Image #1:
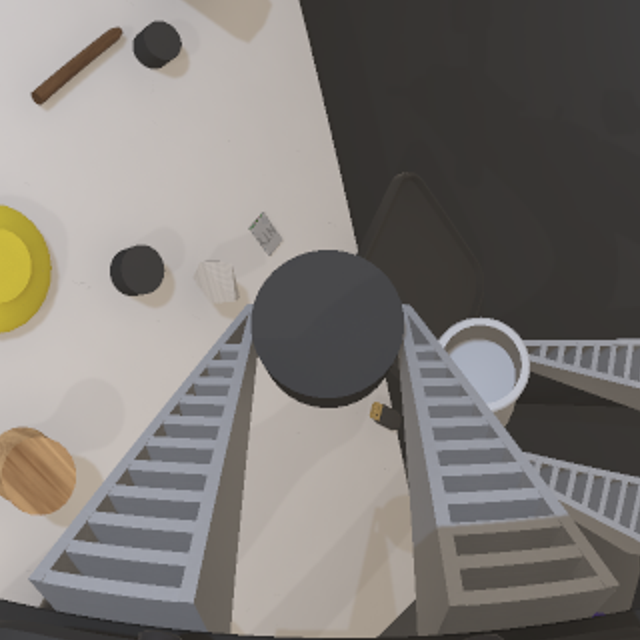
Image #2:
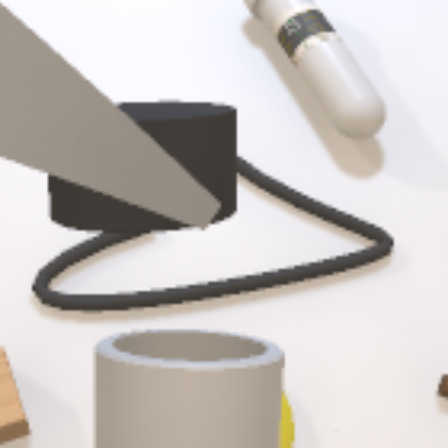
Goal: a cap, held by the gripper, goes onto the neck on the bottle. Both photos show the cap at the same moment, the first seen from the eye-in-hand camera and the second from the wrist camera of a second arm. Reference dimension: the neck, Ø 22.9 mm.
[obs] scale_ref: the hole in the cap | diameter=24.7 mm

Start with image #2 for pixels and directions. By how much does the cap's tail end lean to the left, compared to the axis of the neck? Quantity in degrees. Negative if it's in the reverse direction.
3
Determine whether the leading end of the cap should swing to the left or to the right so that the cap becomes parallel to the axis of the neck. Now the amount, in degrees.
3° left
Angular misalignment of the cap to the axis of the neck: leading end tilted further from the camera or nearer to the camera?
Further
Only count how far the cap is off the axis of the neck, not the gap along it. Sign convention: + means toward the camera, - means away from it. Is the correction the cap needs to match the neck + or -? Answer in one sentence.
The correction is +.
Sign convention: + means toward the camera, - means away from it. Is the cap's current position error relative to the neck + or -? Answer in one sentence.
The error is -.
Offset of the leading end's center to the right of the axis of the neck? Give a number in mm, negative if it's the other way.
-6.7
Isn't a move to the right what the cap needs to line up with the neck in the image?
Yes
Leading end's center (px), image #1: (328, 341)
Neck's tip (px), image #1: (481, 363)
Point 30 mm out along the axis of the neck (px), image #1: (497, 315)
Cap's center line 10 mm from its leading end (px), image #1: (327, 329)
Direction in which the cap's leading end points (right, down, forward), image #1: [0.02, 0.33, 0.94]
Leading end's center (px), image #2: (143, 212)
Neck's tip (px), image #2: (189, 345)
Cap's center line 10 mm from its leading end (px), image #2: (141, 147)
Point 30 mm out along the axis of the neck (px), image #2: (198, 94)
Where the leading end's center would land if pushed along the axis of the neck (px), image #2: (141, 304)
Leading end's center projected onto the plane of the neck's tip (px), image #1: (337, 361)
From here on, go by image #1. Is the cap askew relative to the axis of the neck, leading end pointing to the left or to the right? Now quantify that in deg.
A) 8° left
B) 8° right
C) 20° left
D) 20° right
A
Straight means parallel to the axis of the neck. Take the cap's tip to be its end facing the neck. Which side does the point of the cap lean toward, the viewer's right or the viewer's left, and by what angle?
The viewer's left, 8°
